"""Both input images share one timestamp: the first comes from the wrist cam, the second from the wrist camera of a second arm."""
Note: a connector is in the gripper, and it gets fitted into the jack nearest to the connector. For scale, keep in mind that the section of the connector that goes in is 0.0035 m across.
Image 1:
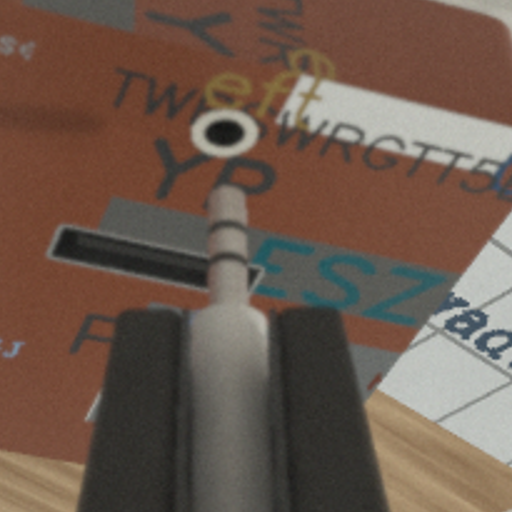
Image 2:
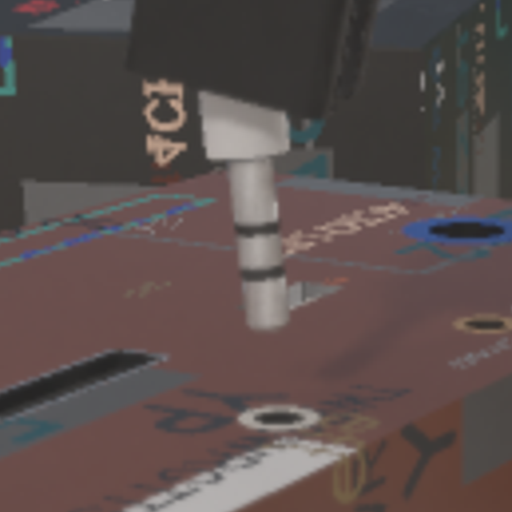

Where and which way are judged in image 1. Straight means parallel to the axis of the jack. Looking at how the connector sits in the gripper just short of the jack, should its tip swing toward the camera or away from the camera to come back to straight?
Its tip should swing 4.9° away from the camera.
